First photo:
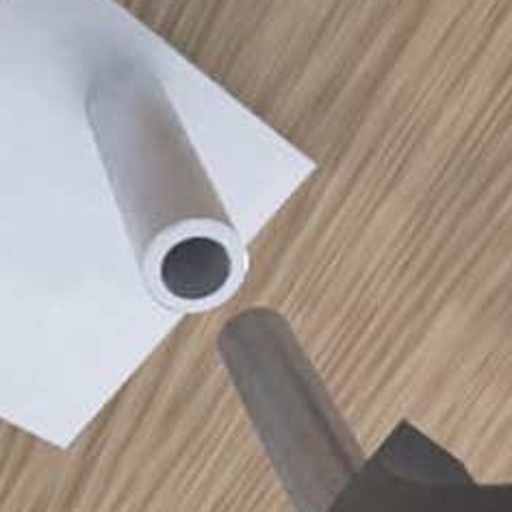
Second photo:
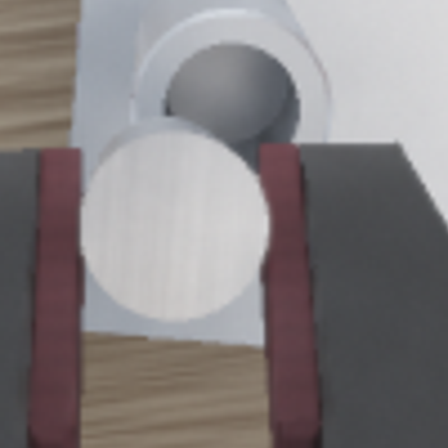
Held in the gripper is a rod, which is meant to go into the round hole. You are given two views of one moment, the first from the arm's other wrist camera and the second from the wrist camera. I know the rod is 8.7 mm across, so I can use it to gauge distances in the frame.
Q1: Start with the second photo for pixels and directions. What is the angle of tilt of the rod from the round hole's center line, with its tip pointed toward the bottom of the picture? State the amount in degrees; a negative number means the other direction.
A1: 6

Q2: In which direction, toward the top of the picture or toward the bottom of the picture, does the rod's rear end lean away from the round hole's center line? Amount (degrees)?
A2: up, 6°

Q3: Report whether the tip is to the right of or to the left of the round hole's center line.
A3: left

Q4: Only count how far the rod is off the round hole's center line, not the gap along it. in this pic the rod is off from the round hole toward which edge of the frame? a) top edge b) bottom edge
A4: b

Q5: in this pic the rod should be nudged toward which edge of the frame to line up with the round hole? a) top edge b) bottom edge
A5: a

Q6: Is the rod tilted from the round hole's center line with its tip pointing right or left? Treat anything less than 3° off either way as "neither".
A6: neither
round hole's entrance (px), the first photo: (196, 268)
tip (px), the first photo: (253, 339)
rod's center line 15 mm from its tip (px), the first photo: (299, 425)
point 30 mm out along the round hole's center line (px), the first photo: (253, 403)
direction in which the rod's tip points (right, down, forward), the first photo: [-0.36, -0.64, 0.68]
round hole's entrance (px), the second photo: (231, 110)
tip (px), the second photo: (164, 188)
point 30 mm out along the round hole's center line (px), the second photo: (244, 169)
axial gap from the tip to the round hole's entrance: 24.8 mm
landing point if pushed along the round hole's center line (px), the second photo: (163, 137)
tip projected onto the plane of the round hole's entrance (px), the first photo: (204, 234)
